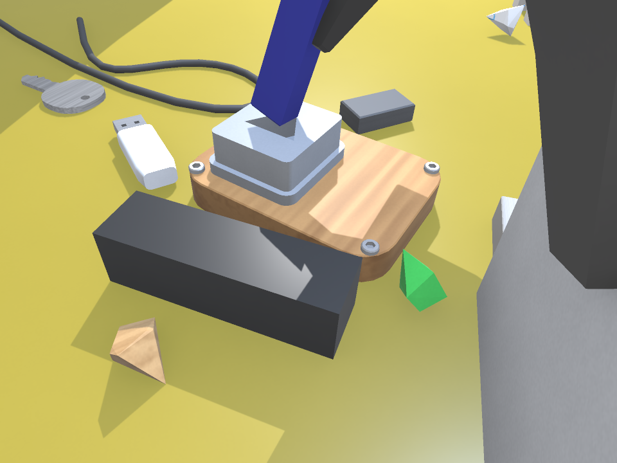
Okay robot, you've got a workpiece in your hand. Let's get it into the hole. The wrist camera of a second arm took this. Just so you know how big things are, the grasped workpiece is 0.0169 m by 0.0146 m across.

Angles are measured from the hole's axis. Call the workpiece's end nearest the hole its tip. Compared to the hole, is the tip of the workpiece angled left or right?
Left.
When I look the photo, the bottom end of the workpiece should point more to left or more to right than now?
right
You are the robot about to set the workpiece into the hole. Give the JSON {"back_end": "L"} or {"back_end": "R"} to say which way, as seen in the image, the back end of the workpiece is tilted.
{"back_end": "R"}
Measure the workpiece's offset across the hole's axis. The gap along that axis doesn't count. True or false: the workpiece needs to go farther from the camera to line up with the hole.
True
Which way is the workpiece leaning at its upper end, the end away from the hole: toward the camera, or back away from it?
Back away from it
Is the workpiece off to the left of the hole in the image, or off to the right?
It's off to the left.
